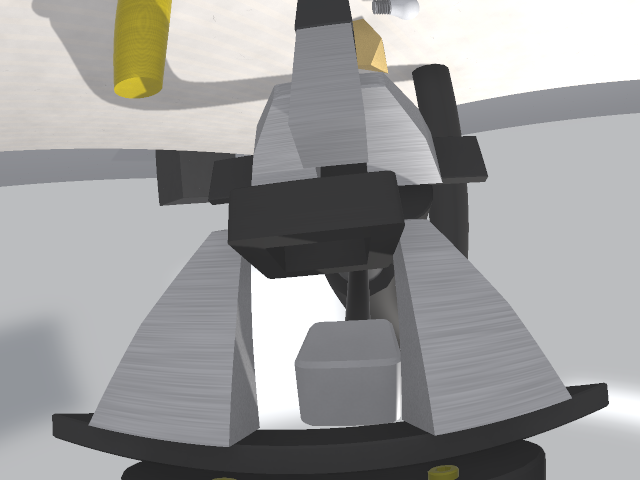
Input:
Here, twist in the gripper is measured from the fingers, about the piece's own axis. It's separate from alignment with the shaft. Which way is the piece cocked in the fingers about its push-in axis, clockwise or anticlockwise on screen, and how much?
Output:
anticlockwise, 5°

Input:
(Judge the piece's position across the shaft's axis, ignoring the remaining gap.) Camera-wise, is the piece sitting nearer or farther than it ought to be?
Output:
farther

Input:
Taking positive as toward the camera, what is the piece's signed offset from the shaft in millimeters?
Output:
-0.7 mm

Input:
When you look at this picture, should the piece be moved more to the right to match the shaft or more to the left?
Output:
right

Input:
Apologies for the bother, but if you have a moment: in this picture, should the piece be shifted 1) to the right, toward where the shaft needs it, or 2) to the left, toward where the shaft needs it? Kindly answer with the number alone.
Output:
1

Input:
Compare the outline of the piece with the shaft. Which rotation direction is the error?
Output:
Clockwise

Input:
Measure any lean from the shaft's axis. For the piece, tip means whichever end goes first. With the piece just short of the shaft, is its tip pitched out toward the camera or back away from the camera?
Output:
Out toward the camera

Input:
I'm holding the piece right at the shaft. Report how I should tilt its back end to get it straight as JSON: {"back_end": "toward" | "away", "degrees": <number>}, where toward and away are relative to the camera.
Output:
{"back_end": "toward", "degrees": 6}

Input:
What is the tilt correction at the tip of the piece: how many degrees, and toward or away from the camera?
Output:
6° away from the camera

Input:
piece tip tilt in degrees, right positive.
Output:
-4

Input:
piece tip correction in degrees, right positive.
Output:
4

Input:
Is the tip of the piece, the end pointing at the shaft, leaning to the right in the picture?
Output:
No
